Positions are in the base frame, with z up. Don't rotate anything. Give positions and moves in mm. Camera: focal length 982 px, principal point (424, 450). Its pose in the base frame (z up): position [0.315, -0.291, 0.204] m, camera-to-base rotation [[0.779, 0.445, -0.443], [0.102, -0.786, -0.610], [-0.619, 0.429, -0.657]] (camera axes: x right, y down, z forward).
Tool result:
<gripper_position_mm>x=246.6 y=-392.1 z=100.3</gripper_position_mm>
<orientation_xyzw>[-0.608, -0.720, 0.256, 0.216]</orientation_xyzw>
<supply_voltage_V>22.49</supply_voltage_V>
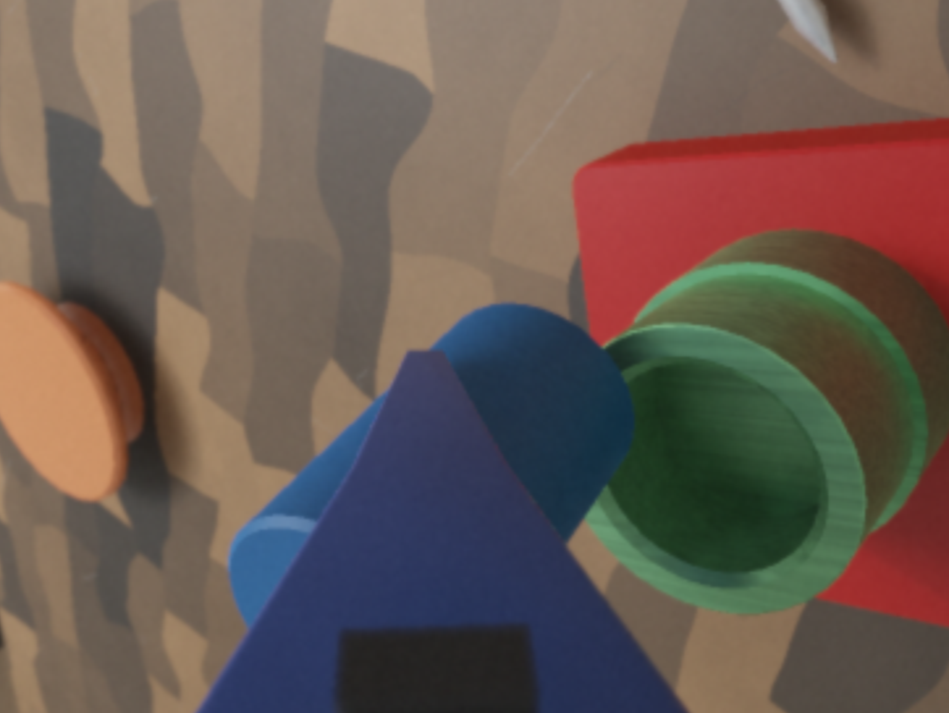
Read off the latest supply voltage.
22.49 V
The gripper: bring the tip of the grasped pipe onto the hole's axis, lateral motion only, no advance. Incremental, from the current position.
x=30.3 y=-3.4 z=0.0
